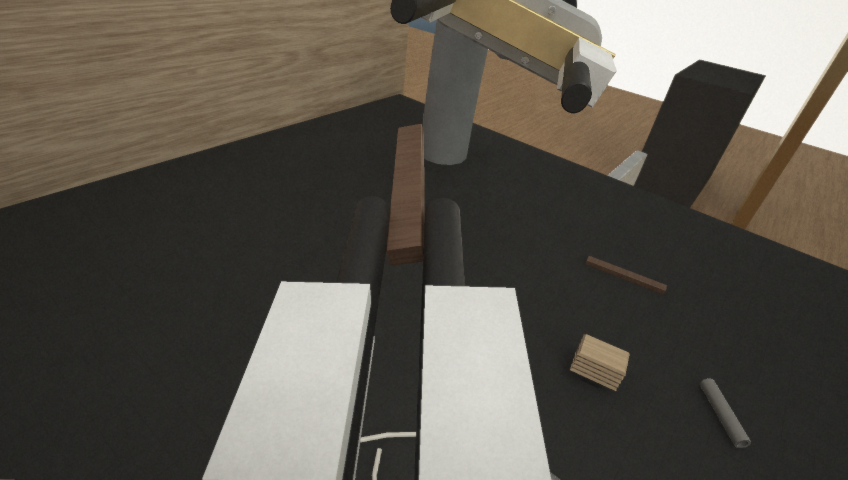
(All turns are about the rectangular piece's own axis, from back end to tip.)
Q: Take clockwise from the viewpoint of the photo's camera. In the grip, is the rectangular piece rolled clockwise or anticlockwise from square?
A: anticlockwise

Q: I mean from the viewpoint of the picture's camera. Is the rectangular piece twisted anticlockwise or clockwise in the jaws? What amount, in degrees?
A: anticlockwise, 12°
